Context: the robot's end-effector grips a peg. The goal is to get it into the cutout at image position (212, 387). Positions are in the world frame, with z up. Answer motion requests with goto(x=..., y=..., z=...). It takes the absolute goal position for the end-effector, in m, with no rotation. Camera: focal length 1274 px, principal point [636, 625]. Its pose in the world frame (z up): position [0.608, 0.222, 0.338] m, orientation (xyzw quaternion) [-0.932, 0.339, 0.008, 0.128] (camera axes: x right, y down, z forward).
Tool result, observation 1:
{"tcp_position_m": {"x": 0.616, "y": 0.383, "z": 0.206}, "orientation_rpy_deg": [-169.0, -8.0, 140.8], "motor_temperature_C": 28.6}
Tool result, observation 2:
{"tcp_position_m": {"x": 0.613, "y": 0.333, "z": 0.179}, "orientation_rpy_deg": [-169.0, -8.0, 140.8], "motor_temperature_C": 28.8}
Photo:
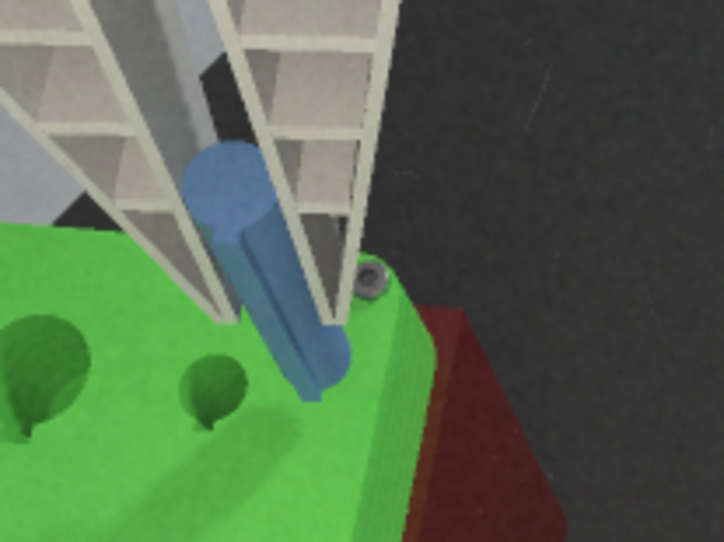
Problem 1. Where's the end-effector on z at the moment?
0.179
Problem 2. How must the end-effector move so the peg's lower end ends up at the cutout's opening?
goto(x=0.597, y=0.346, z=0.170)
